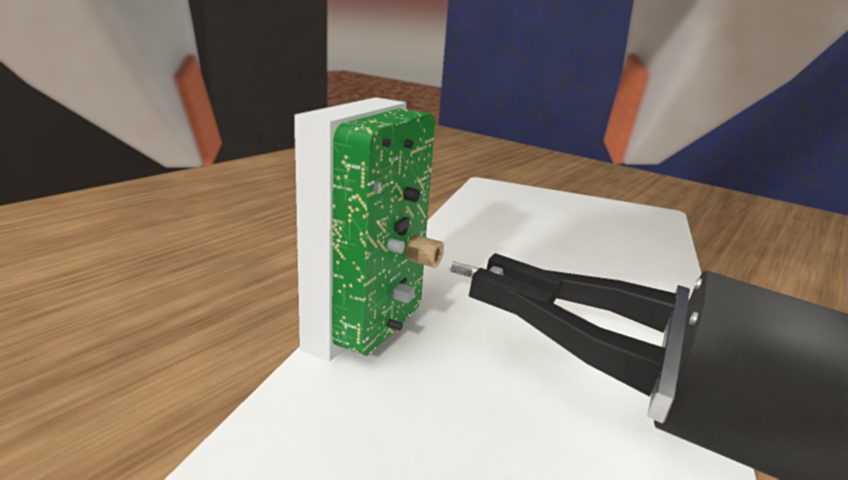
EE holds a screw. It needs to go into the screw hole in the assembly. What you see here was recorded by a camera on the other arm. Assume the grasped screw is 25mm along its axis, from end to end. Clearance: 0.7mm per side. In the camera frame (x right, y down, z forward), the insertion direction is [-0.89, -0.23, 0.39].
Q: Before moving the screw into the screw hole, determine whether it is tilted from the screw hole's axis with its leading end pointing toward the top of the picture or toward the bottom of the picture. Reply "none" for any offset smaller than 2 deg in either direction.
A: none
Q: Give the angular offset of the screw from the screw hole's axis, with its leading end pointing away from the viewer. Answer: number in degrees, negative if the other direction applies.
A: 0
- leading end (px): x=451, y=266
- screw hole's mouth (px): x=438, y=254
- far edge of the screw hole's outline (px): x=440, y=255
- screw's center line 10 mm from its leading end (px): x=470, y=271
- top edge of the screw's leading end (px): x=453, y=260
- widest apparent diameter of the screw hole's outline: 15 px
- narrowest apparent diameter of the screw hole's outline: 5 px
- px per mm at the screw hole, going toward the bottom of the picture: 2.0
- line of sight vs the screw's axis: 71 deg
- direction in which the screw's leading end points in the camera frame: [-0.89, -0.23, 0.39]
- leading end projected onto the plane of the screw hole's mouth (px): x=434, y=261
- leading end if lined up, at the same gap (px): x=455, y=259
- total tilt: 0 deg
